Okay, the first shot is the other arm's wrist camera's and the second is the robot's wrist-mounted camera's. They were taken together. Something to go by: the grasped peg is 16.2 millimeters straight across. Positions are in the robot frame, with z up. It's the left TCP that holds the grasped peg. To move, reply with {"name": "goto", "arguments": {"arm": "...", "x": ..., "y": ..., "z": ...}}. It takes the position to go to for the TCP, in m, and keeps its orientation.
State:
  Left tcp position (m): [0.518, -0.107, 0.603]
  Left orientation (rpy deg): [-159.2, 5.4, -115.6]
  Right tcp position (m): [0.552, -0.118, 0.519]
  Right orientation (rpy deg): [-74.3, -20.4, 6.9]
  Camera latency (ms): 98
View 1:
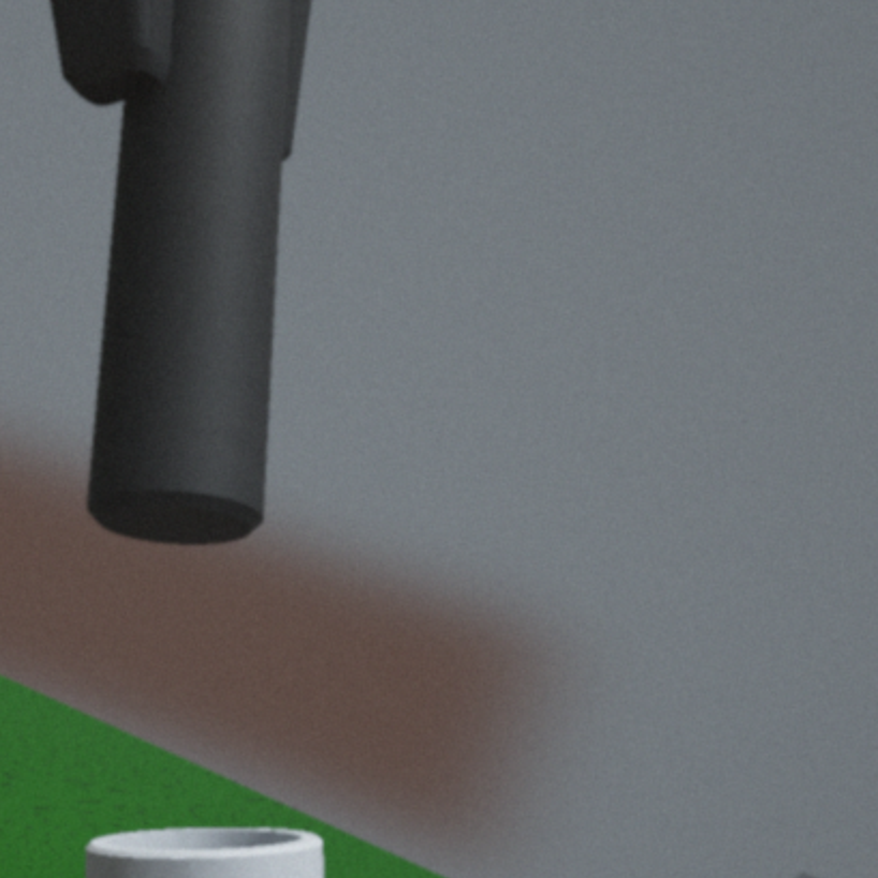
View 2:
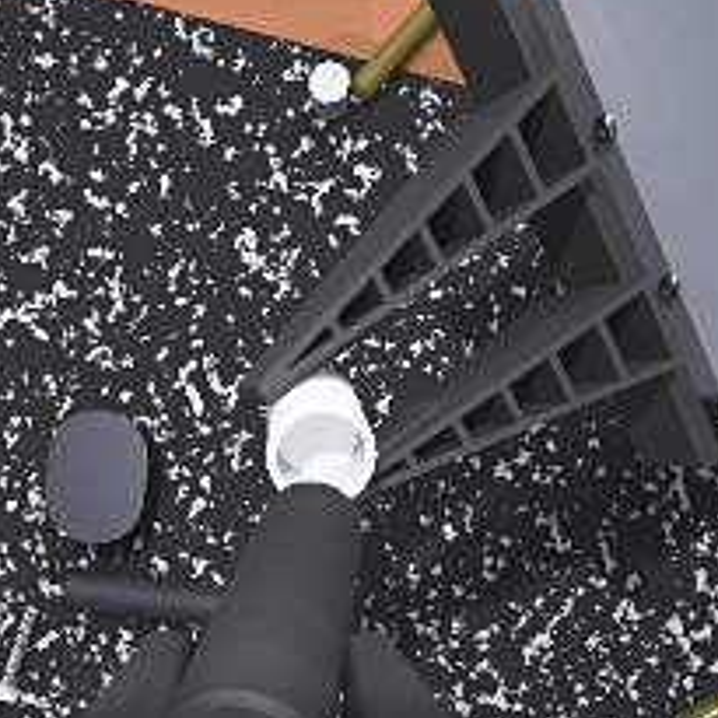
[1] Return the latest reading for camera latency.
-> 98 ms
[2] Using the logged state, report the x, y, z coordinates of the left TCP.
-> [0.518, -0.107, 0.603]
